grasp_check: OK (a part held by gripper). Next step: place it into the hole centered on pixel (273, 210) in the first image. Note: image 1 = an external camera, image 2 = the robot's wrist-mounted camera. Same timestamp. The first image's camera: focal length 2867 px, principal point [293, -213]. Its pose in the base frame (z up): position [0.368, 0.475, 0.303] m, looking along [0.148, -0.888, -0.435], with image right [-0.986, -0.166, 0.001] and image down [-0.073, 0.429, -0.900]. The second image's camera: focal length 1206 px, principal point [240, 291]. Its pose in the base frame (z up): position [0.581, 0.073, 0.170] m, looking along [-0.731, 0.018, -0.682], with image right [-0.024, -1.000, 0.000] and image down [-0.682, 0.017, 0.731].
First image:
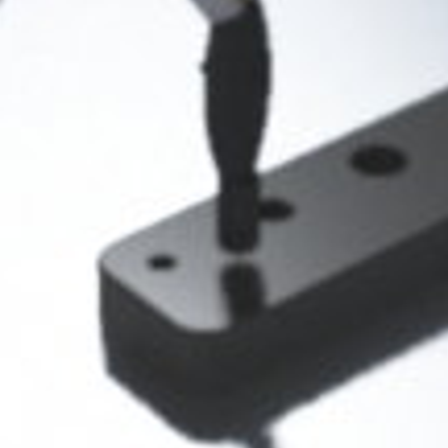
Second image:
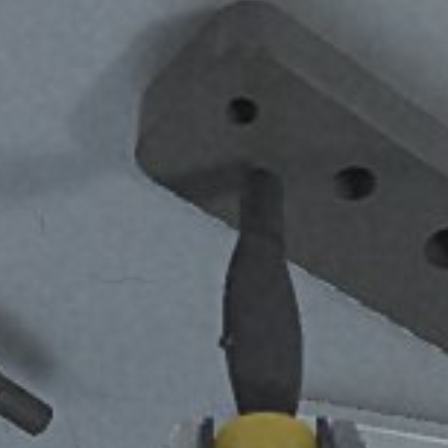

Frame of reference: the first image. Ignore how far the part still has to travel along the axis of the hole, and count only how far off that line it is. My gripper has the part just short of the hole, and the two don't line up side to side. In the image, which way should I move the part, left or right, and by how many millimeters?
Right, 6.1 mm

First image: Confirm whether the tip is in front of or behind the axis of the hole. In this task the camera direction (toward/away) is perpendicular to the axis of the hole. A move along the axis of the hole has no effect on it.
in front

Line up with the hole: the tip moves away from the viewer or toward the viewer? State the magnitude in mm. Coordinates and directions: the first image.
away, 15.2 mm

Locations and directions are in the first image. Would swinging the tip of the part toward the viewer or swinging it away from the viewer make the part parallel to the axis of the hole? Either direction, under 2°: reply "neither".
neither
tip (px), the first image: [238, 243]
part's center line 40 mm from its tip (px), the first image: [237, 45]
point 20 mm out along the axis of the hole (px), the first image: [273, 115]
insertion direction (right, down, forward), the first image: [0.00, 0.90, 0.44]
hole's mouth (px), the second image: [353, 183]
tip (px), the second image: [260, 184]
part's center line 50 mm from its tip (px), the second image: [265, 424]
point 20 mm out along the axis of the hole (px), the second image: [361, 267]
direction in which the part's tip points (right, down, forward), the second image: [0.00, -0.73, 0.68]
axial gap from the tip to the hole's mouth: 3.5 mm
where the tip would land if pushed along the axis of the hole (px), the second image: [260, 171]
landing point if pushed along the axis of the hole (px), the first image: [238, 260]

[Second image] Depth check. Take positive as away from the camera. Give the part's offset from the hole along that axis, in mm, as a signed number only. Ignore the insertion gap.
-4.2

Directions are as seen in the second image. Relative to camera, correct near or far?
Far
